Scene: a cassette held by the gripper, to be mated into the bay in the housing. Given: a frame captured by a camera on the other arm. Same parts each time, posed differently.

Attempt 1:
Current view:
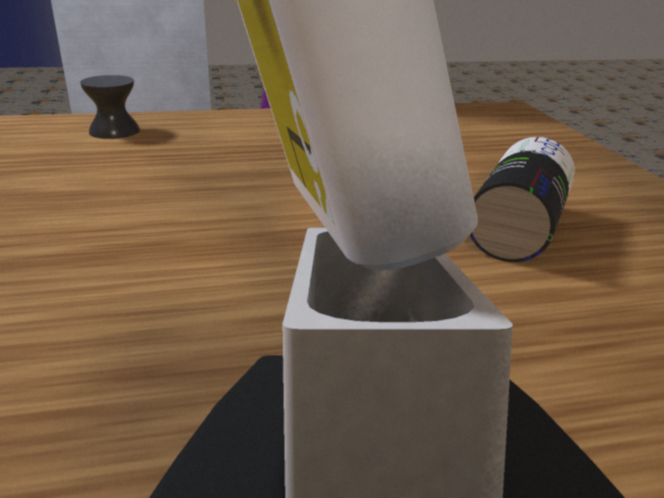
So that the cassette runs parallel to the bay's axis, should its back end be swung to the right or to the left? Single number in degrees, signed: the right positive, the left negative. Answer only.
15

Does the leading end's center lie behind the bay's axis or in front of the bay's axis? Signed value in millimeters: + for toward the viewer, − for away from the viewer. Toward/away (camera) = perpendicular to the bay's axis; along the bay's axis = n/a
-7.5

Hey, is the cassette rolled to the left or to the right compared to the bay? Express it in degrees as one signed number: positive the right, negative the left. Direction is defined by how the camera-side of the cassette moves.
11
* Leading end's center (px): [367, 204]
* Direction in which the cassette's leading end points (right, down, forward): [0.27, 0.90, 0.35]

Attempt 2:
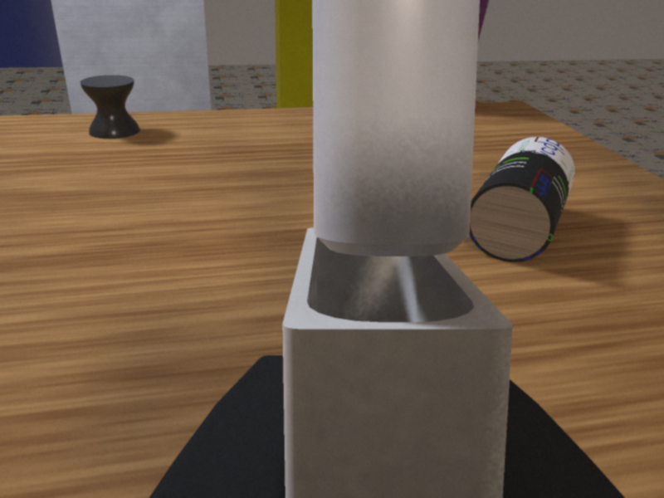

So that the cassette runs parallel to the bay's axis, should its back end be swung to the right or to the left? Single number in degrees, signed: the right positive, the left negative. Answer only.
0

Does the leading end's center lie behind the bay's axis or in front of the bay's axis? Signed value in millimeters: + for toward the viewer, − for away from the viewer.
0.0

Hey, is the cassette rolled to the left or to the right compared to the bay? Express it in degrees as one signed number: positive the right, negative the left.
0
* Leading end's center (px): [376, 218]
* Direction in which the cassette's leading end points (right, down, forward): [0.00, 0.98, 0.19]

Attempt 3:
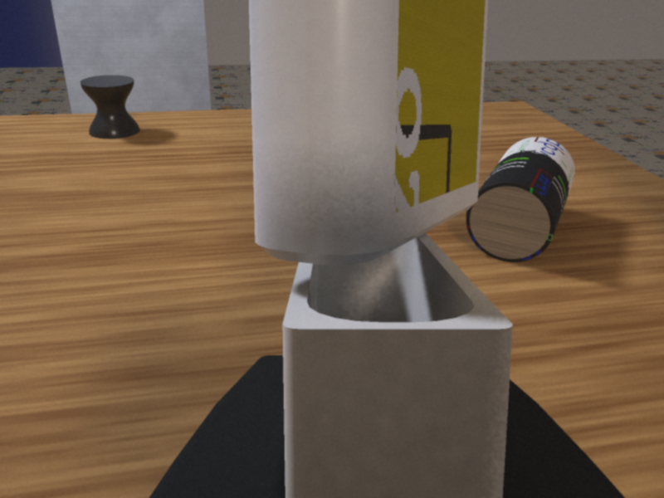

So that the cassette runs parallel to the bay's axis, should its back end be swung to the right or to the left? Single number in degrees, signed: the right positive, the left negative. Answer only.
0

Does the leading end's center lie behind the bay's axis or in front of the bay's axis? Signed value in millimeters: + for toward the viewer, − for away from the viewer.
-4.5

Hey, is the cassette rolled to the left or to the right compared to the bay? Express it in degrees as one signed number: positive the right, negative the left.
-26
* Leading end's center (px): [388, 225]
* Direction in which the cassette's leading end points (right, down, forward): [0.00, 0.98, 0.21]

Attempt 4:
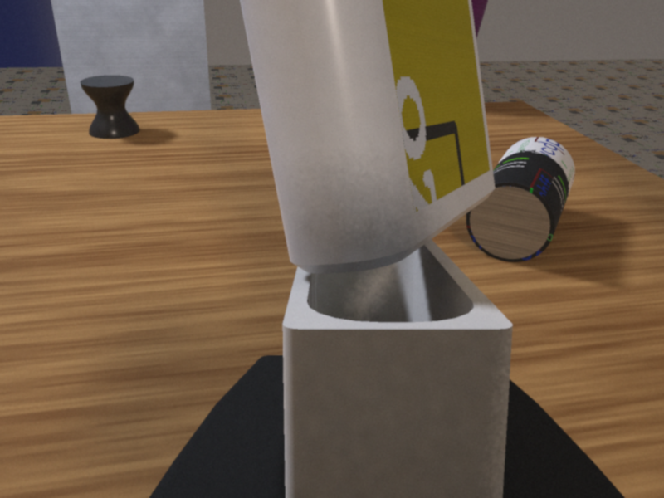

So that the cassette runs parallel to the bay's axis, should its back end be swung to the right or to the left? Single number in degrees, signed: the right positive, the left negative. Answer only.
10

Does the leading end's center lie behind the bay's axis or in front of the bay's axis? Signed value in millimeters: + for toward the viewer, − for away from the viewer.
-8.7

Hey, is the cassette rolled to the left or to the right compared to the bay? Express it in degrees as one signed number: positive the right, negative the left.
-27
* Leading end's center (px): [412, 225]
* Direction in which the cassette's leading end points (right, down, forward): [0.17, 0.97, 0.18]

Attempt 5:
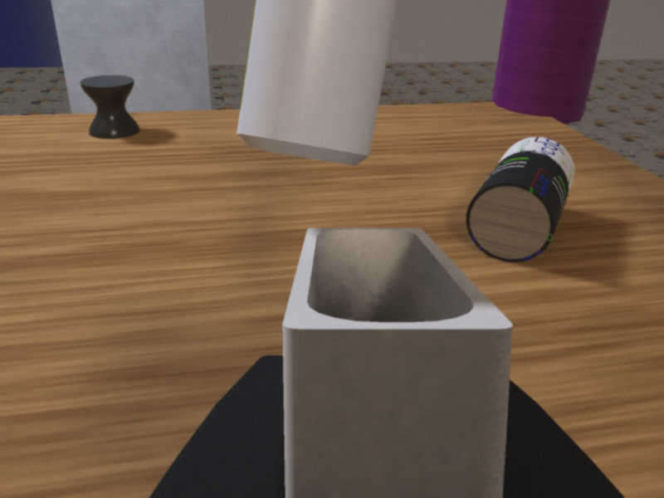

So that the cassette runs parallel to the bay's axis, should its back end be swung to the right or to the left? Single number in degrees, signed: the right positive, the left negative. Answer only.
-10

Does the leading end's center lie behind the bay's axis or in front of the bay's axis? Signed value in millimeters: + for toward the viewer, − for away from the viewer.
-11.5

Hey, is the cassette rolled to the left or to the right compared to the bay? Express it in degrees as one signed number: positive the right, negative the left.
9
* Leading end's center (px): [287, 152]
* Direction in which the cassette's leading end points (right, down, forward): [-0.17, 0.97, 0.16]

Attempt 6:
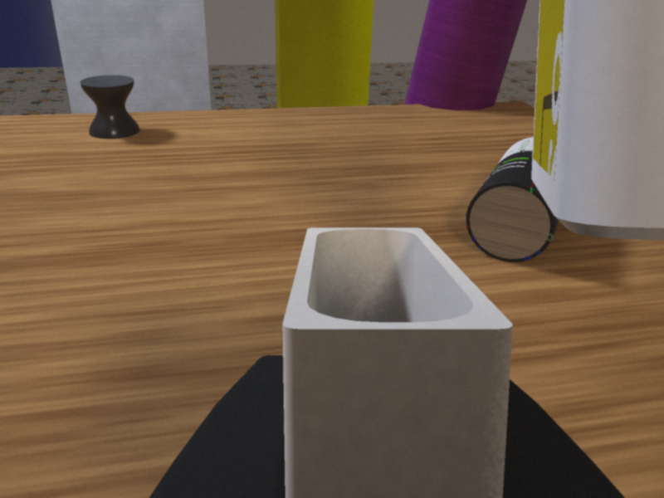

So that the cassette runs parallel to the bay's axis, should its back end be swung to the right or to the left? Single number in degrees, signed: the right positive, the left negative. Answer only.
1

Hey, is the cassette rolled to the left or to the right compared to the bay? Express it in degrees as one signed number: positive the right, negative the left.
-15
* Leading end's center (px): [601, 203]
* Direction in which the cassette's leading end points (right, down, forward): [0.02, 0.98, 0.21]

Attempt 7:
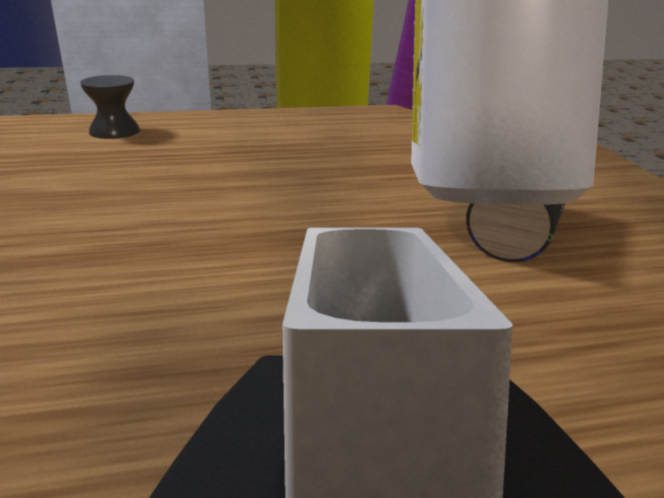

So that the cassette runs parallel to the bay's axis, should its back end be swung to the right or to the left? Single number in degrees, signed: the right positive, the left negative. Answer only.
0

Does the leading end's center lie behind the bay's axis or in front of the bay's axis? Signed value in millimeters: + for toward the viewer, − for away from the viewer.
1.7

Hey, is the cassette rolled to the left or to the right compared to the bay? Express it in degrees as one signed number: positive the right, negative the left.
-6
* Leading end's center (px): [475, 181]
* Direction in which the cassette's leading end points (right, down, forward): [0.00, 0.98, 0.19]

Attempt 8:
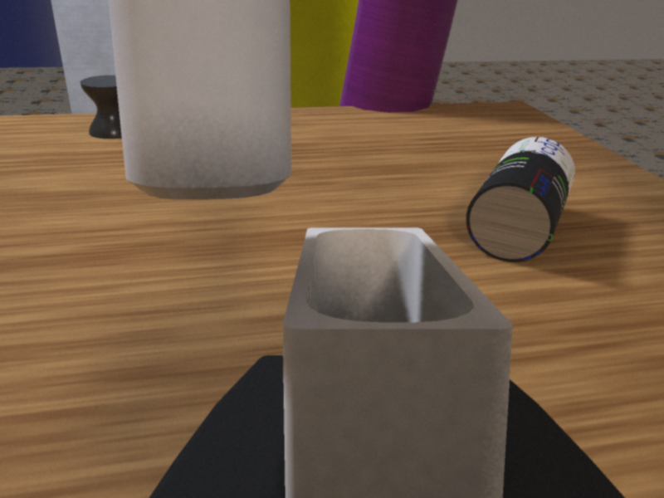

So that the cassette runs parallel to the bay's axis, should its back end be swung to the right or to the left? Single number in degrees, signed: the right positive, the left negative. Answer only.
0

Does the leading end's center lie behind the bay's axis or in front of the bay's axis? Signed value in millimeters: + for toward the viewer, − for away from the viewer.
1.0

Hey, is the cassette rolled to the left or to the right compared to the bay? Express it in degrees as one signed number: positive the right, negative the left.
9
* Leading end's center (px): [216, 152]
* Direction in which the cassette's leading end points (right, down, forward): [-0.01, 0.95, 0.32]
